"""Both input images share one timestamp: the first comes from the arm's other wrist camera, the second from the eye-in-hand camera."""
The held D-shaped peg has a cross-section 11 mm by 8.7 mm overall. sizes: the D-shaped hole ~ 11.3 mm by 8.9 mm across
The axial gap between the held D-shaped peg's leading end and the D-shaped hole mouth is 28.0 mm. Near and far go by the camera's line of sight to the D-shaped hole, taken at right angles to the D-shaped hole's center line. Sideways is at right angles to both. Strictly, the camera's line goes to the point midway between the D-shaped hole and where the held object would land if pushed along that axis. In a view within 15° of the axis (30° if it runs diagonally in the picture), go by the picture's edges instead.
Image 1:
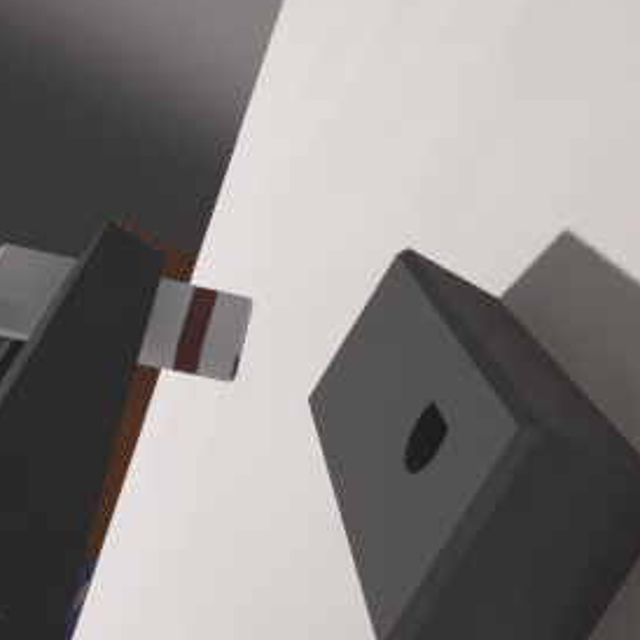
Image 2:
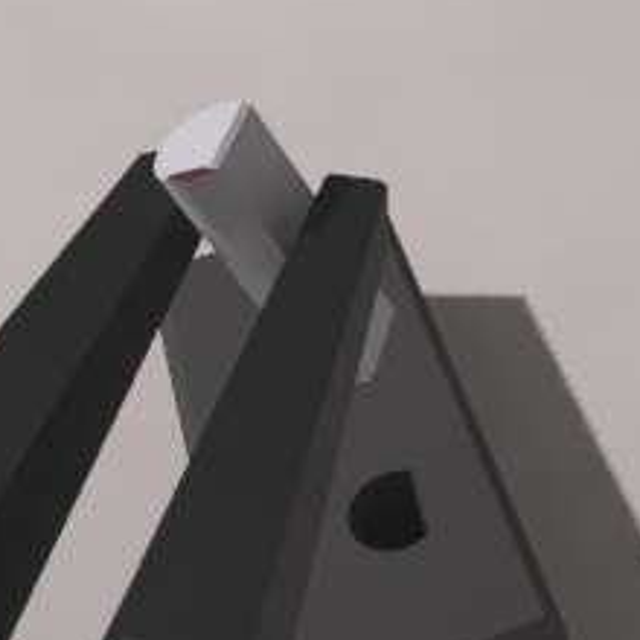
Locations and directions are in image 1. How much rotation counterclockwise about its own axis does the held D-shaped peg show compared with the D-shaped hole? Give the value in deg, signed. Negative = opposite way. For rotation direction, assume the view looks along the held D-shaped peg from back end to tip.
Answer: -30
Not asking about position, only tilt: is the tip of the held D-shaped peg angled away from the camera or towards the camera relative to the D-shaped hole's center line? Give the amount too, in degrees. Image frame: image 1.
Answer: Towards, 13°
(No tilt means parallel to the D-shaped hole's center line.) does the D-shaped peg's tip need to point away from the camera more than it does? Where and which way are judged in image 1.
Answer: yes
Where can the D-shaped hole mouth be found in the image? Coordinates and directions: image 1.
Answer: (427, 433)
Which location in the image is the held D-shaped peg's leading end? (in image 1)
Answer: (244, 340)
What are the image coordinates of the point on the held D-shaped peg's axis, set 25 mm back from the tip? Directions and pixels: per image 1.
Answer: (46, 297)
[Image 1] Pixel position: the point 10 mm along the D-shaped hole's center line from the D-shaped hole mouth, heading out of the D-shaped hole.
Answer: (365, 402)
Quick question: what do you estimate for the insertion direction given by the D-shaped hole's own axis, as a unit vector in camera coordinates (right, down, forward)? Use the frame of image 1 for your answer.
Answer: [0.82, 0.49, 0.30]
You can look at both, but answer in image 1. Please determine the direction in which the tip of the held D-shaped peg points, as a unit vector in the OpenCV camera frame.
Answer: [0.96, 0.23, 0.13]
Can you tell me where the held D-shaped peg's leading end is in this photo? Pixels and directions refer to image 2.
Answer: (361, 349)
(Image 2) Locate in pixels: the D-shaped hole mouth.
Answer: (395, 509)
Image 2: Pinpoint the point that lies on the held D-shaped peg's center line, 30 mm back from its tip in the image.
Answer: (216, 153)
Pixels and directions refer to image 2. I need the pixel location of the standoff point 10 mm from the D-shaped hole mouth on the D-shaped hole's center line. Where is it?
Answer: (384, 457)
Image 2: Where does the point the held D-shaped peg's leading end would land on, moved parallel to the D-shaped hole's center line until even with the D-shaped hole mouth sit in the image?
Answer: (393, 505)
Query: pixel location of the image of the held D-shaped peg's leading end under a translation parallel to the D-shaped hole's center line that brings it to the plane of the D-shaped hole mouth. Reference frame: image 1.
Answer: (426, 432)
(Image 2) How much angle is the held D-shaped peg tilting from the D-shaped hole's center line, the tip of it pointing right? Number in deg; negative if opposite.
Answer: 18
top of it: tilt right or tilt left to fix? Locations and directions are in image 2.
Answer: right
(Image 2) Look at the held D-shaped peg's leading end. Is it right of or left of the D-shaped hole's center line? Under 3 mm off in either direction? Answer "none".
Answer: none
